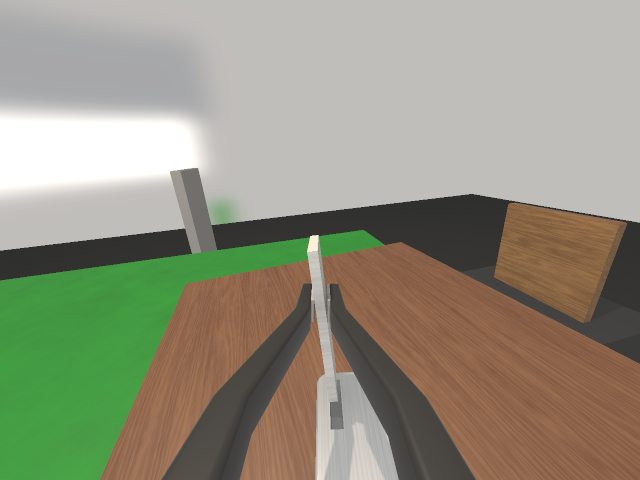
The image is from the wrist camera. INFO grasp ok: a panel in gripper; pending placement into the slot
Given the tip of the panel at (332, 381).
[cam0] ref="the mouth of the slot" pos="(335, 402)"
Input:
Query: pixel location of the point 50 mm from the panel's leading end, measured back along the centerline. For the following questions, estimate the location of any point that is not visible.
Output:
(323, 315)
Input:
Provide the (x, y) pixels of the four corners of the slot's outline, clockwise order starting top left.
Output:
(328, 380), (339, 379), (343, 429), (330, 429)
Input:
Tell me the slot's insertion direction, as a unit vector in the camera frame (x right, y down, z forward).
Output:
[0.07, 0.94, 0.34]
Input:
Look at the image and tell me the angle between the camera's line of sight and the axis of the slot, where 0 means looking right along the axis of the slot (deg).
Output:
36°
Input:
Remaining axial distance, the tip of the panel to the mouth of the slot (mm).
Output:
8.6 mm
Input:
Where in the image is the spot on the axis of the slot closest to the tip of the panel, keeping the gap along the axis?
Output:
(335, 392)
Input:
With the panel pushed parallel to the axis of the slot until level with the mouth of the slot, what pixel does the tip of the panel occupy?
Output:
(333, 390)
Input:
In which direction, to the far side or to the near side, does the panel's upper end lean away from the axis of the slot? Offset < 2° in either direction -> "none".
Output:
Far side
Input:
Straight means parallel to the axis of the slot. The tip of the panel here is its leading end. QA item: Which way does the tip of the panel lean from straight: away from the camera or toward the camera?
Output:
The tip leans 4° toward the camera.
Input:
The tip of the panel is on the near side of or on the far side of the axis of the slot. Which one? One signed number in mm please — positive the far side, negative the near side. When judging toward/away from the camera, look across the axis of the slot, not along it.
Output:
8.1
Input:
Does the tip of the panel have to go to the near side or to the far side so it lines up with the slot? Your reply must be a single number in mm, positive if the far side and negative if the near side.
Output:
-8.1
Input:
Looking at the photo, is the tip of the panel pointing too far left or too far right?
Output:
It's pointing too far right.
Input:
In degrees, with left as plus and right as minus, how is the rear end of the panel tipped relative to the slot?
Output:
+3°
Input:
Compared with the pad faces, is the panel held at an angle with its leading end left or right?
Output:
Right
